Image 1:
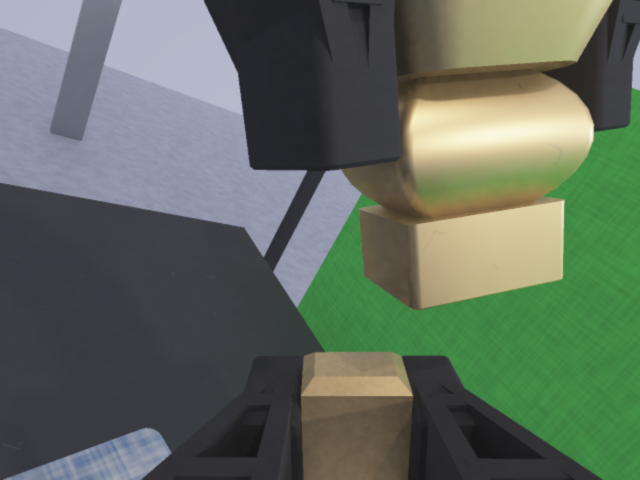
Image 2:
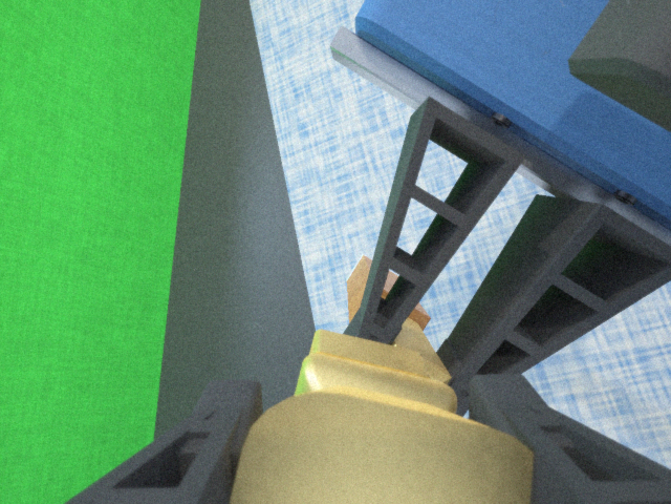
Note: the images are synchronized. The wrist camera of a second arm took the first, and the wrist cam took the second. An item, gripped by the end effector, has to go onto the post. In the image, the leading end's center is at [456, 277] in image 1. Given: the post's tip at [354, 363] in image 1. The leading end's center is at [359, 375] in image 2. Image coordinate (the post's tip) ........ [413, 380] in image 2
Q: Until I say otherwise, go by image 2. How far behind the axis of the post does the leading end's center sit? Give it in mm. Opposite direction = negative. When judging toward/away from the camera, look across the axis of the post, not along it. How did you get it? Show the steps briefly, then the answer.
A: Image 2: leading end at [359, 375], post at [413, 380]
Image 1: leading end at [456, 277], post at [354, 363]
Let g be the gap along the axis, d the offset away from image 2's camera, and s the offset to the right in image 2
s ≈ -12.1 mm
In image 2 it looks -5.0 mm out along the axis: 0.39 g + 0.91 d + 0.12 s = -5.0
In image 1 it looks 13.2 mm out along the axis: 0.83 g + 0.36 d - 0.43 s = 13.2
Solving: g = 13.9 mm, d = -9.9 mm
Answer: -9.9

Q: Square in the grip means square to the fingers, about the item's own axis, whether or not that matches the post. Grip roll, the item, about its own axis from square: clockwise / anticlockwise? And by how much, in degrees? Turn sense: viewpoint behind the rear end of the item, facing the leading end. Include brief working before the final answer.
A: Across its leading end, its midline runs from [306, 363] to [411, 387]
Square in the fingers, that would run from [305, 377] to [413, 374]
So it's rolled about 15° clockwise
Answer: clockwise, 15 degrees

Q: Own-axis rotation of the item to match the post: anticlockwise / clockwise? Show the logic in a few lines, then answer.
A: Across its leading end, its midline runs from [306, 363] to [411, 387]
Matched to the post, that would run from [312, 349] to [404, 401]
So it's rolled about 17° anticlockwise
Answer: clockwise

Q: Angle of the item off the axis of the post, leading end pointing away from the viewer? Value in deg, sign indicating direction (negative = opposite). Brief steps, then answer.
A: If it were straight, the item would be seen about 21° from end-on
It's seen about 28° from end-on
Its rear end leans 28 - 21 = 7° away from the viewer, so its leading end points toward the viewer
Answer: -7
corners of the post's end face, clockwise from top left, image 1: [315, 352], [391, 352], [397, 376], [314, 376]
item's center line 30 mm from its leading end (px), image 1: [449, 70]
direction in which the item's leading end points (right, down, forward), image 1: [0.10, 0.97, 0.21]
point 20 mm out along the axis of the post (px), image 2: [428, 417]
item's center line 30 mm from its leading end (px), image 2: [369, 468]
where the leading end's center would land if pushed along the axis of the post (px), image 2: [357, 355]
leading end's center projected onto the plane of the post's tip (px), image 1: [449, 356]

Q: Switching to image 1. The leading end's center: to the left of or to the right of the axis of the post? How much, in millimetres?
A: right, 14.7 mm

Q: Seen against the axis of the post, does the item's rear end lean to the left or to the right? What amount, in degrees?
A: left, 6 degrees

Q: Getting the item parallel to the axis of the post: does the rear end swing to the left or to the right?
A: right
